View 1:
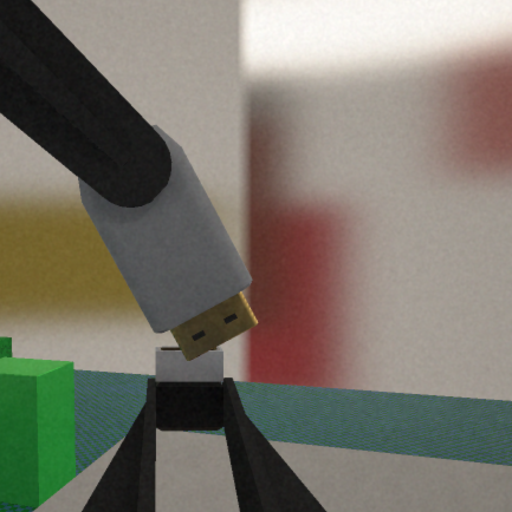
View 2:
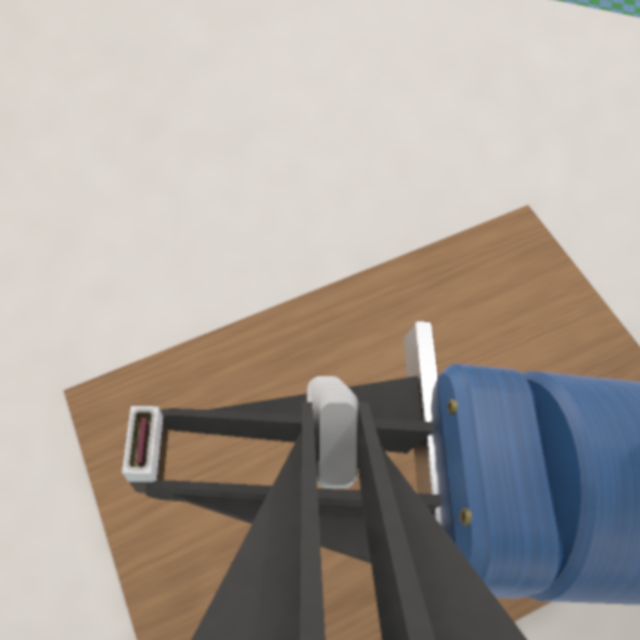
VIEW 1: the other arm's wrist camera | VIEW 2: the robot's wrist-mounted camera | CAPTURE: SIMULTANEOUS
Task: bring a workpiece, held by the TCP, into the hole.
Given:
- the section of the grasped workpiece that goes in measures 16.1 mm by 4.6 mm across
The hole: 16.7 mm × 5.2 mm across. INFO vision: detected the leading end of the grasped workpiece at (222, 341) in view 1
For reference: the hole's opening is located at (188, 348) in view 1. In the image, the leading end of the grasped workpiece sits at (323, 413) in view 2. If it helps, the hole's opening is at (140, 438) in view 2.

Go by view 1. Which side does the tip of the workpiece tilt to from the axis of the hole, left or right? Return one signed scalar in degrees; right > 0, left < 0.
28.1
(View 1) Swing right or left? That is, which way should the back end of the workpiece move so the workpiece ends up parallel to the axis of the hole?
right
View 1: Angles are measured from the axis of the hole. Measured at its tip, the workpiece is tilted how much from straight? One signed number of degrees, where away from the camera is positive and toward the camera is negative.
+3.9°
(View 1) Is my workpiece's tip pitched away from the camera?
Yes.
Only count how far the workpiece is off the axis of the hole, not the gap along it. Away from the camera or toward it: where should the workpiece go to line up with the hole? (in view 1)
Away from it
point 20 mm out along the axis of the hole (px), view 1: (188, 281)
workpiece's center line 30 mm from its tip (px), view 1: (150, 209)
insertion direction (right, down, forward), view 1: [0.01, 1.00, 0.07]
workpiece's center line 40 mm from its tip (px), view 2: (336, 440)
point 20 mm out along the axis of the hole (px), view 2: (127, 415)
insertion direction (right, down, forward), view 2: [0.00, 0.53, 0.85]
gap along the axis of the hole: 11.6 mm
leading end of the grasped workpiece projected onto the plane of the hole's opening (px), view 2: (321, 427)
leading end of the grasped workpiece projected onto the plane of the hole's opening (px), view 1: (222, 397)
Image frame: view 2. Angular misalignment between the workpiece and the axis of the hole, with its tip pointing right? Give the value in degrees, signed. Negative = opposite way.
5.2
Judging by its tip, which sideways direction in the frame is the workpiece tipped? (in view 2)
Right
